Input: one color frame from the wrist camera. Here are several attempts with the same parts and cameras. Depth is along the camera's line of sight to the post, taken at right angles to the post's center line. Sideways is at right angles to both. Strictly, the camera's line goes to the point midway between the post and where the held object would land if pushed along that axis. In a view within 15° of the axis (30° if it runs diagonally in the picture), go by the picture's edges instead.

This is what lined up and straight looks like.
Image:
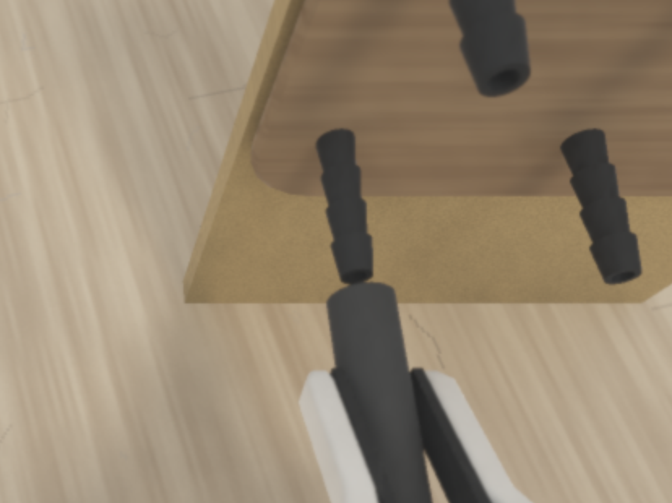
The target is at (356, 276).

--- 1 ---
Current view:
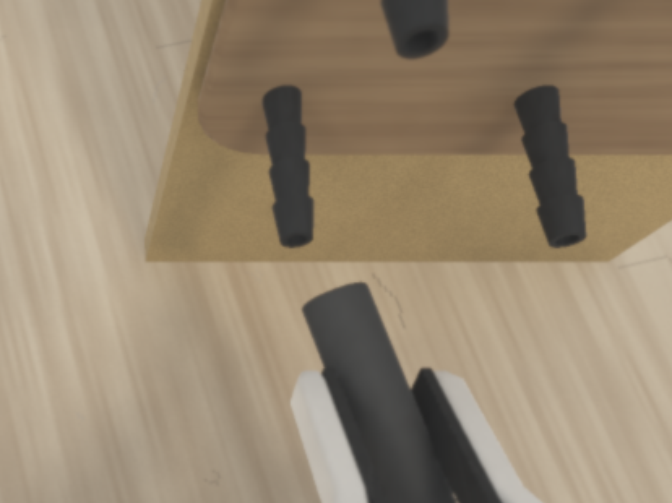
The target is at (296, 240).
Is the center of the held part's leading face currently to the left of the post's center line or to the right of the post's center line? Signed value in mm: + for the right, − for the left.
3.6
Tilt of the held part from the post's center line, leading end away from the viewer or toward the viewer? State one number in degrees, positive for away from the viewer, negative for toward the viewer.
-11.2
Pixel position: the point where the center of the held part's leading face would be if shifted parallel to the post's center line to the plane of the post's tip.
(327, 243)

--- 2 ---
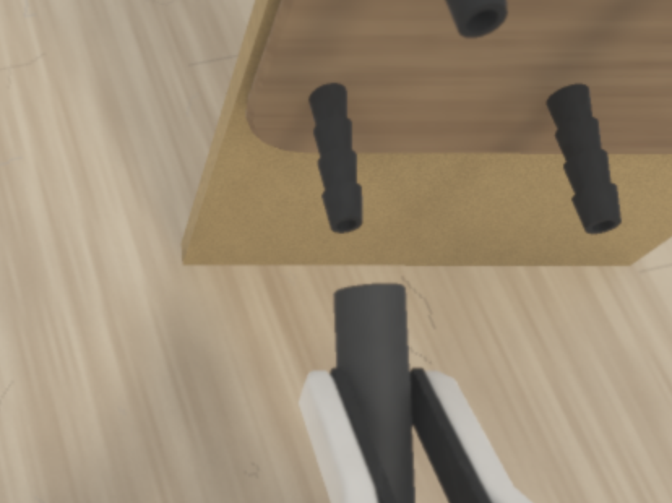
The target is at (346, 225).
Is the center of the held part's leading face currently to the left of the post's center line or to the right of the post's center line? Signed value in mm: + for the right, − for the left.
1.5
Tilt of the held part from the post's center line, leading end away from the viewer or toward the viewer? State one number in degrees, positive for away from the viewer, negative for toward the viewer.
-16.6
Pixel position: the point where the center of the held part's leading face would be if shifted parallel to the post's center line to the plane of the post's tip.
(356, 205)

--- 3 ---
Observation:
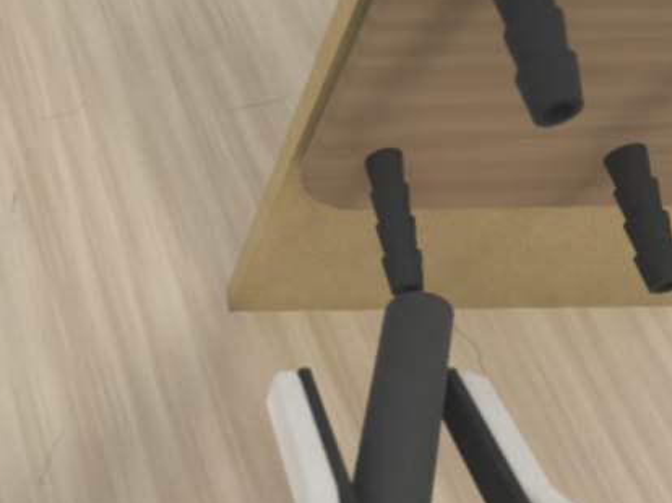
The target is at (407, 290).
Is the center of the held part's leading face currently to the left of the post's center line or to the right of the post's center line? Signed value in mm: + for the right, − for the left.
0.8
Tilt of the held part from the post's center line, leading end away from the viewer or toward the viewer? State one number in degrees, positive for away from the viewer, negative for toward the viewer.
22.9
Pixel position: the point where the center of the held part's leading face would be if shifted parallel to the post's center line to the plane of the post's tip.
(413, 283)

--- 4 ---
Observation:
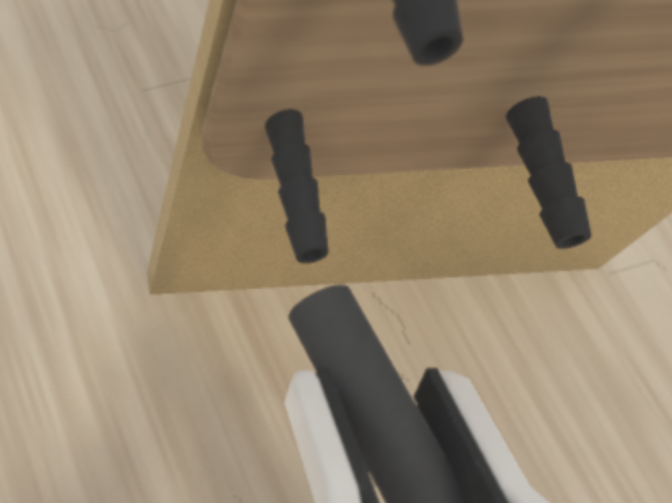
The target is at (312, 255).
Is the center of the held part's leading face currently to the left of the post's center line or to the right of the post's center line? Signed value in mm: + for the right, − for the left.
-0.5
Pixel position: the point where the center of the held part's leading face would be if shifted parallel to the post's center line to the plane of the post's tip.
(308, 260)

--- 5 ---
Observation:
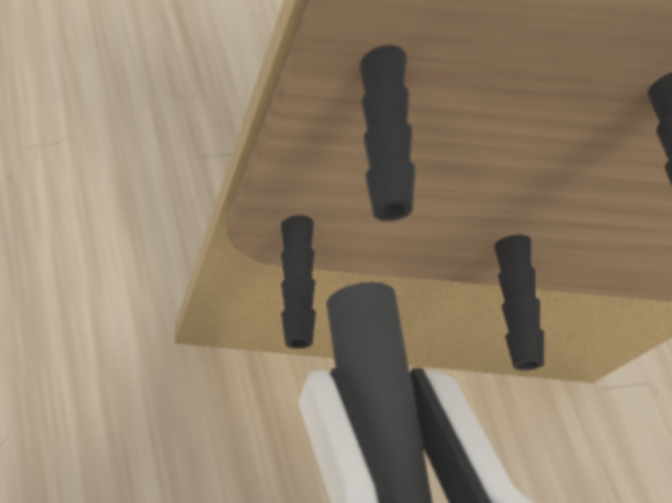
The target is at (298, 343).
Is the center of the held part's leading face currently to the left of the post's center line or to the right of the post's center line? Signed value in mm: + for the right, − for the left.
8.0
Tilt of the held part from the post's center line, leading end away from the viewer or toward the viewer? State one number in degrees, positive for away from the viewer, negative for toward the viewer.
-2.5
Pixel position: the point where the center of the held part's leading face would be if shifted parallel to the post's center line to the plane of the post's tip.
(359, 281)

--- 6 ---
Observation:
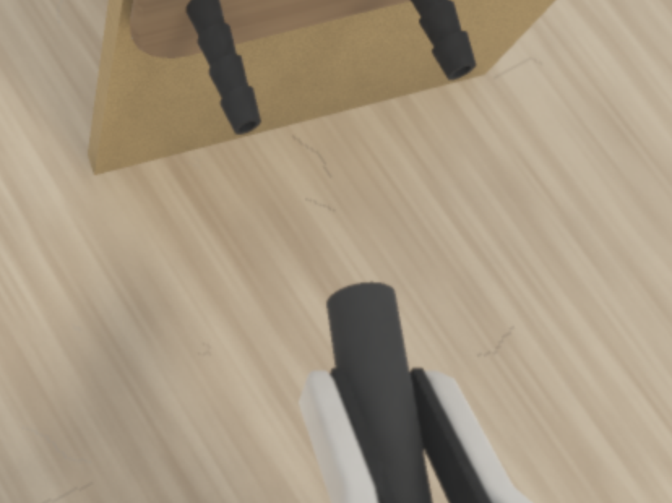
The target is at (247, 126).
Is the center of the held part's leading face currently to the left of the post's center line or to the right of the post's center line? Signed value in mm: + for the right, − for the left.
5.7
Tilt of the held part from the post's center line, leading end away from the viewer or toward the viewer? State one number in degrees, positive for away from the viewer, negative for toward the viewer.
15.8
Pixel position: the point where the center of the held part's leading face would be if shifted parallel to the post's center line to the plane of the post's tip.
(278, 85)

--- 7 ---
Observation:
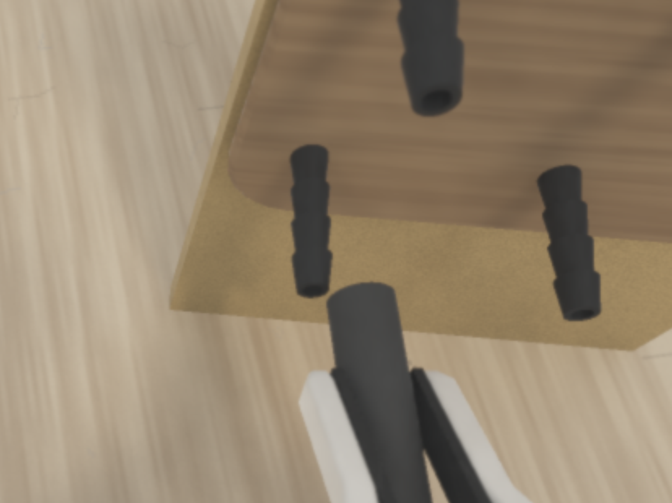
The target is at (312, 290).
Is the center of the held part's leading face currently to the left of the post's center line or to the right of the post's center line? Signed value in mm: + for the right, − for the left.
5.6
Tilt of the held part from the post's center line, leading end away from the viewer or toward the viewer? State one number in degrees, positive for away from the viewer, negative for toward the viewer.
-2.4
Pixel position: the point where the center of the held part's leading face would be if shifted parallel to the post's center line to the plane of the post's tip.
(359, 289)
